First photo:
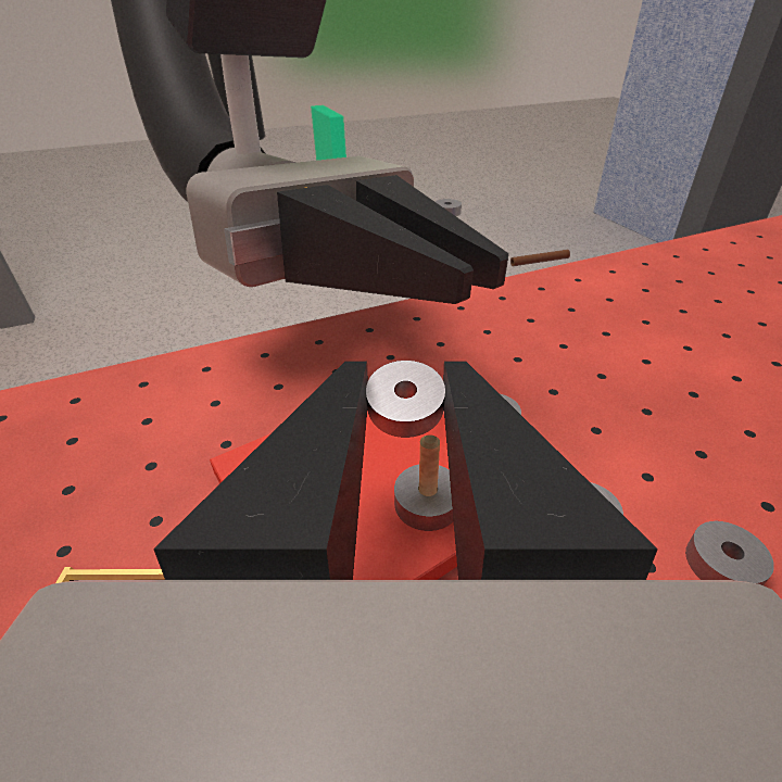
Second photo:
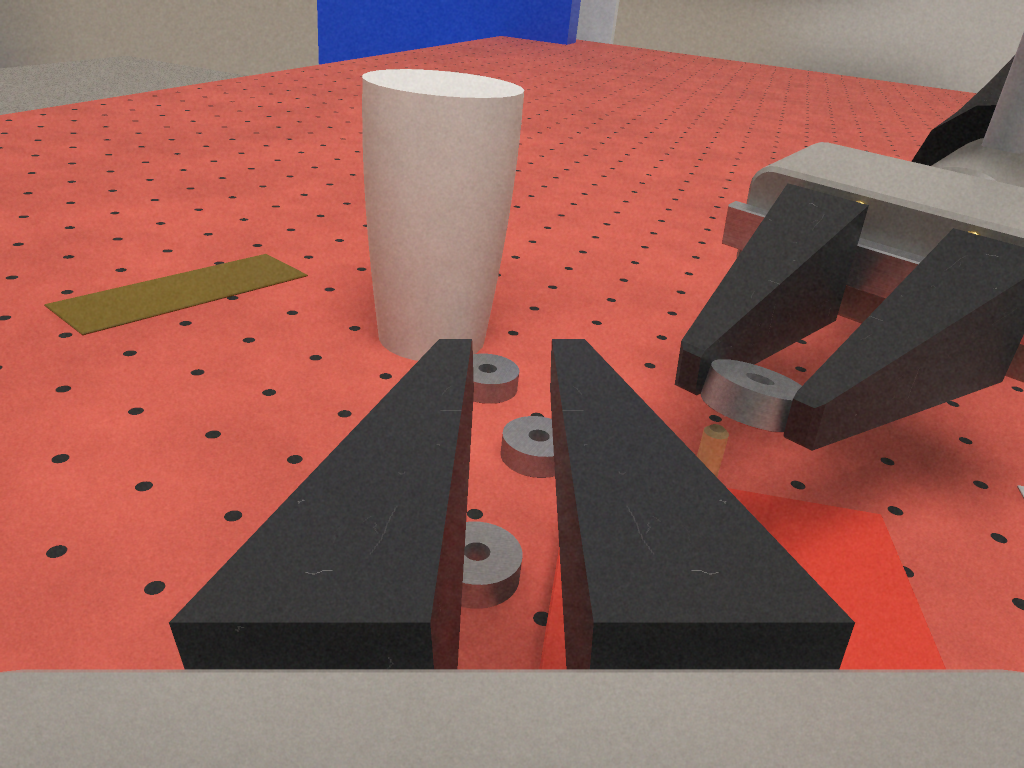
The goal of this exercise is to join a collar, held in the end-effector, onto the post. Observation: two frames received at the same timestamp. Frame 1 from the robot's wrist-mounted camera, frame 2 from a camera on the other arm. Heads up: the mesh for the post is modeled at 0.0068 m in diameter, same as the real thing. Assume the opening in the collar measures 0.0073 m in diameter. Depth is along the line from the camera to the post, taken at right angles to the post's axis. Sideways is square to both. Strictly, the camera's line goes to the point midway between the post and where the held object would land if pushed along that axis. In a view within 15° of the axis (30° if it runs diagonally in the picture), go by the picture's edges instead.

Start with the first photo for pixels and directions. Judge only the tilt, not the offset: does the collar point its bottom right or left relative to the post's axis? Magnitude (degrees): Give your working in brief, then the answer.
Bottom at [405, 406]
10 mm back along its center line: [405, 387]
If it were straight, that would be at [405, 382]
The difference has a component of 0.1 px right
At about 3.17 px/mm, that's 0.1 / 3.17 = 0.0 mm
Its back end leans asin(0.0 / 10) = 0° that way
Answer: 0 degrees
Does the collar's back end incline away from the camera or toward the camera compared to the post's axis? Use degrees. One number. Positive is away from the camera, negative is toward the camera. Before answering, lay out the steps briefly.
Bottom at [405, 406]
10 mm back along its center line: [405, 387]
If it were straight, that would be at [405, 382]
The difference has a component of 3.9 px toward the camera
At about 1.96 px/mm, that's 3.9 / 1.96 = 2.0 mm
Its back end leans asin(2.0 / 10) = 12° that way, so its bottom points away from the camera
Answer: -12
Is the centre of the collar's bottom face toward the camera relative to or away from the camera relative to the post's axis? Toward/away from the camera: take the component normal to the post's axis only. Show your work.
The first photo: bottom at [405, 406], post at [430, 439]
The second photo: bottom at [748, 410], post at [717, 428]
Let g be the gap along the axis, d the offset away from the first photo's camera, and s the offset to the right in the first photo
s ≈ -8.4 mm
In the first photo it looks 10.2 mm out along the axis: 0.72 g + 0.7 d + 0.02 s = 10.2
In the second photo it looks 6.5 mm out along the axis: 0.87 g - 0.45 d + 0.21 s = 6.5
Solving: g = 11.2 mm, d = 3.3 mm
Answer: away
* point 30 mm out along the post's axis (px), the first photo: [433, 367]
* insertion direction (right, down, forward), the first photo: [0.00, 0.78, 0.63]
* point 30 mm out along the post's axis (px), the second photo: [744, 328]
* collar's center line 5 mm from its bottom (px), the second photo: [754, 392]
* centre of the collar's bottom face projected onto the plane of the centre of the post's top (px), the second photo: [737, 446]
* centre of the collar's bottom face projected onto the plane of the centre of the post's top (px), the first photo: [405, 431]
